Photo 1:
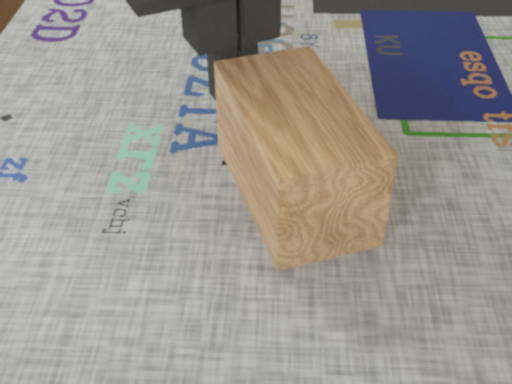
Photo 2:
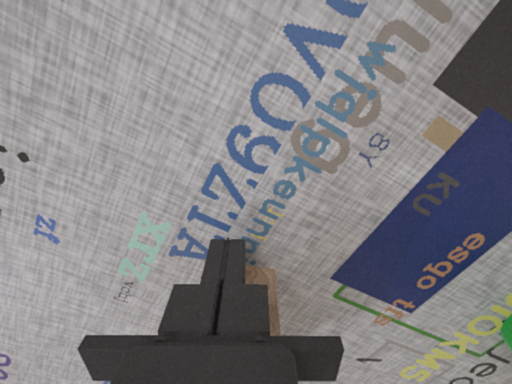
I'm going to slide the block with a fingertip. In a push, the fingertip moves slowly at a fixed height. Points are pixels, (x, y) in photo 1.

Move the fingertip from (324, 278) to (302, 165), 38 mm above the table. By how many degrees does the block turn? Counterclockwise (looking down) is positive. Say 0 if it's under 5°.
0

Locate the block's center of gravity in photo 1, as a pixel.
(294, 149)
